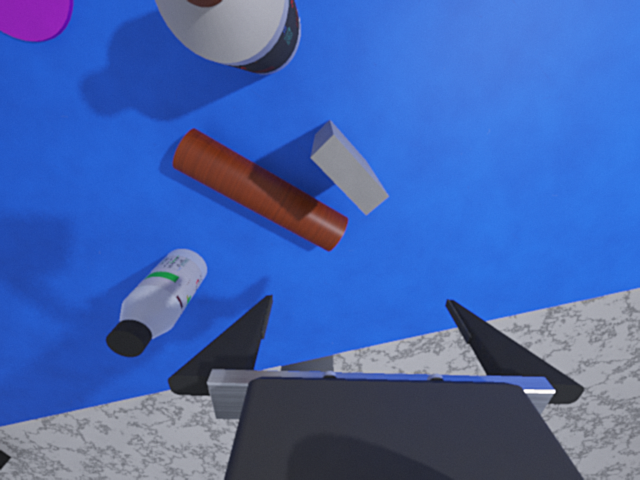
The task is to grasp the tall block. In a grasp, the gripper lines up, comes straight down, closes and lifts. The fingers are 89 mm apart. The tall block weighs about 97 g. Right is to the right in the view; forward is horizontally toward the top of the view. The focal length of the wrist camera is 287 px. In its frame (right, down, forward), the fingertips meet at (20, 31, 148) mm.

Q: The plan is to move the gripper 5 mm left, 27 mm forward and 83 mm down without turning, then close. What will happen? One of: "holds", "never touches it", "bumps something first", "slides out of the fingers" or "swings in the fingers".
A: slides out of the fingers

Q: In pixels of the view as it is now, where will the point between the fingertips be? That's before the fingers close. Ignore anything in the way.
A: (342, 197)
